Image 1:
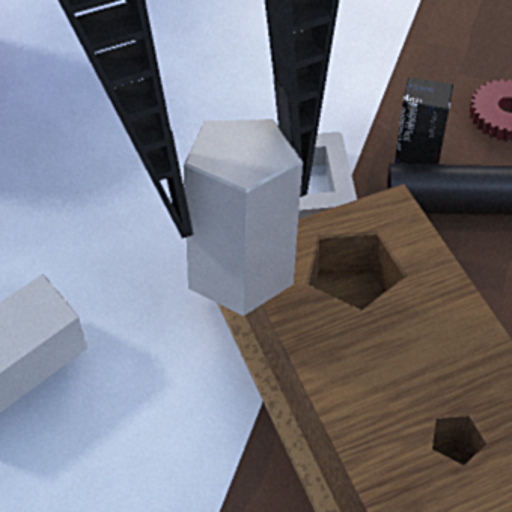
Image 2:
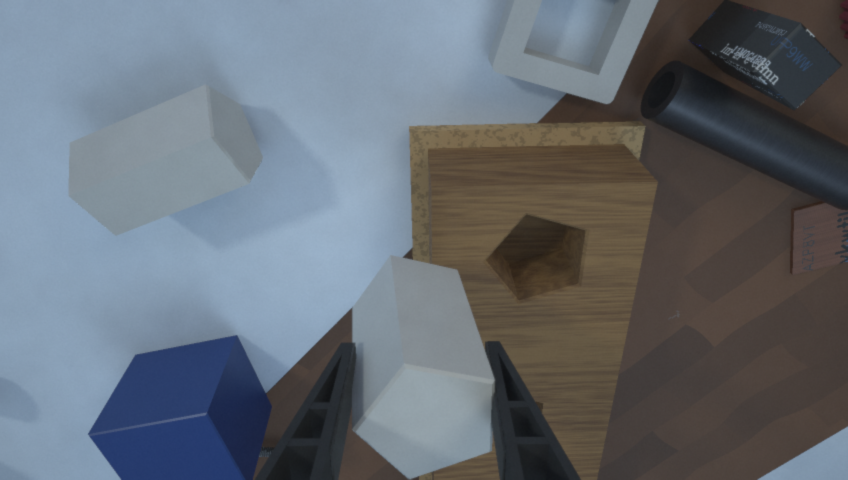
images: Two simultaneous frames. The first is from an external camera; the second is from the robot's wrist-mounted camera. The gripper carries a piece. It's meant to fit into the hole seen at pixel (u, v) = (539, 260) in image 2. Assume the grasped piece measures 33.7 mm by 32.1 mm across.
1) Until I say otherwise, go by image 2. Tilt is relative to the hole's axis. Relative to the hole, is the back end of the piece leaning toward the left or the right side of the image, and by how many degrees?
Toward the right side, 6 degrees

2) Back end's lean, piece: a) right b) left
a

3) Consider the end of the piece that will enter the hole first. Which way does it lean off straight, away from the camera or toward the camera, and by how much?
Away from the camera, 4°

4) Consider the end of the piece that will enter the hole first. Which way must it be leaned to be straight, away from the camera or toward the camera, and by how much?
Toward the camera, 4°

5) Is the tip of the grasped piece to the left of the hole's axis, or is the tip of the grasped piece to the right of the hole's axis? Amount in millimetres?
Left, 42.9 mm

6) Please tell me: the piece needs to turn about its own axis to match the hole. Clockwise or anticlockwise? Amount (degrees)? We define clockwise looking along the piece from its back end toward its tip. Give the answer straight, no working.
0 degrees
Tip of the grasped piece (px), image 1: [239, 275]
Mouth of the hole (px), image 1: [354, 266]
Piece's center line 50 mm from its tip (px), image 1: [241, 158]
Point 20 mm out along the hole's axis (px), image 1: [358, 231]
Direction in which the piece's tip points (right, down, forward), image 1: [-0.05, 0.72, 0.69]
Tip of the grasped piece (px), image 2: [410, 301]
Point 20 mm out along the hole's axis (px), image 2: [552, 294]
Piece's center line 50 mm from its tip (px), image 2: [429, 414]
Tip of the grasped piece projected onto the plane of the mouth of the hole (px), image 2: [410, 266]
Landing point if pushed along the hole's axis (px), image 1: [241, 309]

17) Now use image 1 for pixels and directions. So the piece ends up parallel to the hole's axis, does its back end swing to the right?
No

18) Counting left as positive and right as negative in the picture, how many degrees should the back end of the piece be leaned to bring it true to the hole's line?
2°
